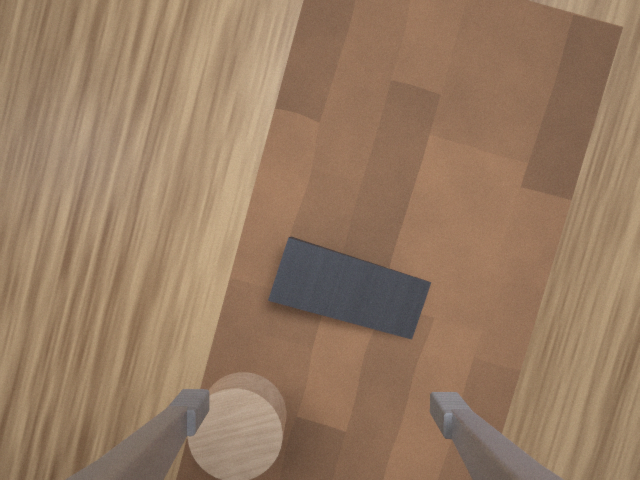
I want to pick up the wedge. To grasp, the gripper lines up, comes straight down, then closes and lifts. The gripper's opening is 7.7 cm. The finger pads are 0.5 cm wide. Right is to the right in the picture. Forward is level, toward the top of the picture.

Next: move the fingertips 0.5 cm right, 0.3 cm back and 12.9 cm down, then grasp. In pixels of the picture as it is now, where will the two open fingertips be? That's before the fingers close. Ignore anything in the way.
(273, 317) and (382, 318)

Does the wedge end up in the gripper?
No.

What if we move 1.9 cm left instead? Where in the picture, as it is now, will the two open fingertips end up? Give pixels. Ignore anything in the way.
(157, 400) and (376, 402)

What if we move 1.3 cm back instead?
(210, 437) and (429, 439)

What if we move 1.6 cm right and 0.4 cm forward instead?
(254, 388) and (474, 391)

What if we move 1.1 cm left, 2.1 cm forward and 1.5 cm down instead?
(192, 330) and (390, 332)
